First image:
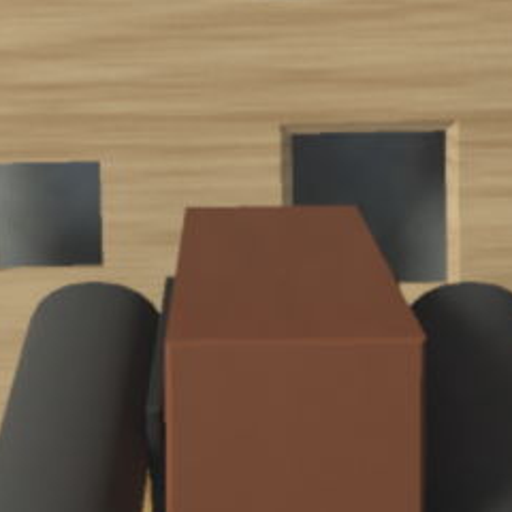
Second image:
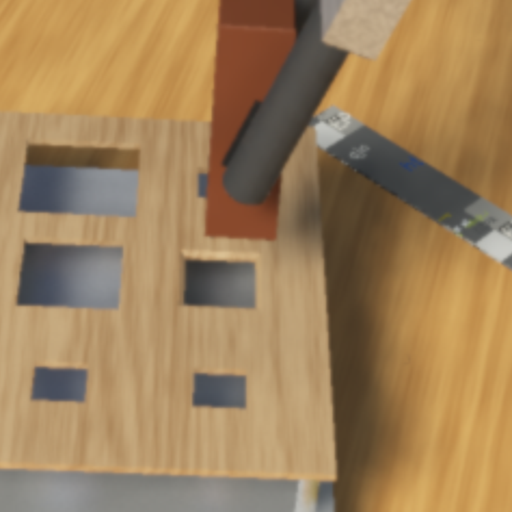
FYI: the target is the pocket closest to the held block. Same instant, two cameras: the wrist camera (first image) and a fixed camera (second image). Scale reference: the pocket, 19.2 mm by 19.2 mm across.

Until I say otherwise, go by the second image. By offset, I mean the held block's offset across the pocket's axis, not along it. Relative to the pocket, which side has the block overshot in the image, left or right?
Right
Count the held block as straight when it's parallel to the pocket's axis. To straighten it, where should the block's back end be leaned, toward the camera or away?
It should be leaned toward the camera.
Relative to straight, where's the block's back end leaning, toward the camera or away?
It's leaning away from the camera.
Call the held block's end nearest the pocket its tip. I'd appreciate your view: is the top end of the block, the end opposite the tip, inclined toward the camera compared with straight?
No
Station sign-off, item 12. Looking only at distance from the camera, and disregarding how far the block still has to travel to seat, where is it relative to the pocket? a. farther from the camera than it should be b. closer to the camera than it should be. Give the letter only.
b
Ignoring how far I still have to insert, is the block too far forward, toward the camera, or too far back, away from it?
It's too far forward.
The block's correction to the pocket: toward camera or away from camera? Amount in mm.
Away from camera, 11.5 mm.
